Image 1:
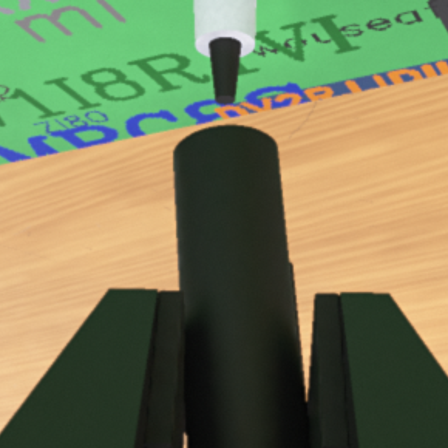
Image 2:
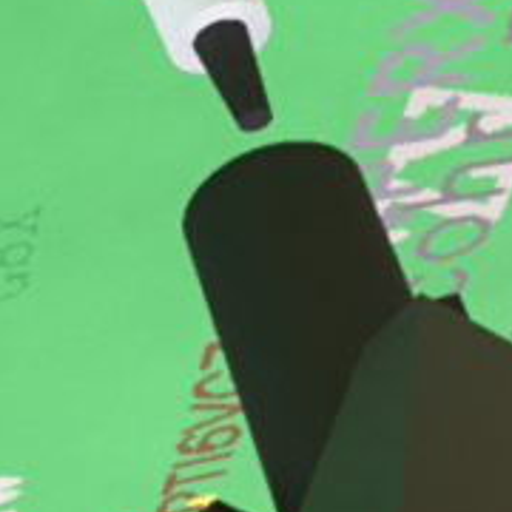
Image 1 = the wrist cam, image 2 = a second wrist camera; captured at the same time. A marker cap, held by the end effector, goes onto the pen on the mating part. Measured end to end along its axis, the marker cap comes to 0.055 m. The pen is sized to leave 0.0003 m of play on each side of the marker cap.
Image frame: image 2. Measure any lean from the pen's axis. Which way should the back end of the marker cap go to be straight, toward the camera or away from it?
Away from the camera, by 7°.
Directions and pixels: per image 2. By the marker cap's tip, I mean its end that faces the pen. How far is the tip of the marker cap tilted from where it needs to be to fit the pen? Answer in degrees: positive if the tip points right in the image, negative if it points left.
+2°
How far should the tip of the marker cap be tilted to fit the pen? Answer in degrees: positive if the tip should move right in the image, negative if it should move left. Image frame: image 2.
-2°
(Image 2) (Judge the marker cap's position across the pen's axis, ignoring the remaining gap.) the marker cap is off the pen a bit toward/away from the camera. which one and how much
toward, 1.2 mm
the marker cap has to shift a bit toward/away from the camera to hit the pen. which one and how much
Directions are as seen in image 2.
away, 1.2 mm
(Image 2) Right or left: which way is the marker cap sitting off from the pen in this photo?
left
